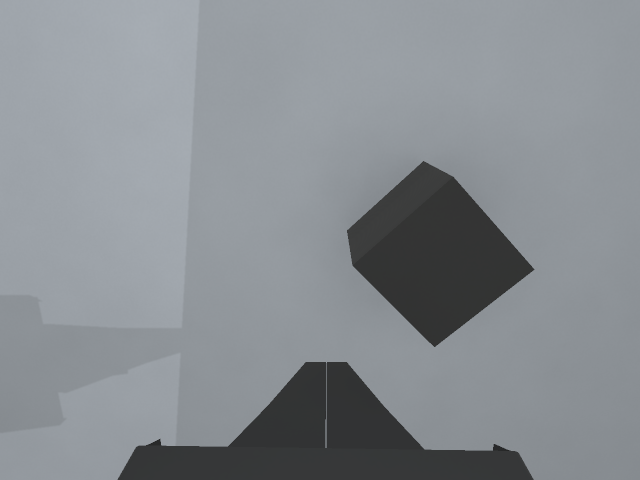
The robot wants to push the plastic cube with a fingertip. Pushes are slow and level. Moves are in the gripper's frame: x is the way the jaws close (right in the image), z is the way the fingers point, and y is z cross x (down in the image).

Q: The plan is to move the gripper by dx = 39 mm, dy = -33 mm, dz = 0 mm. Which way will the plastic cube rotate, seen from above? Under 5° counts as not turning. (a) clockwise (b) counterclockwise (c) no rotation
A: b
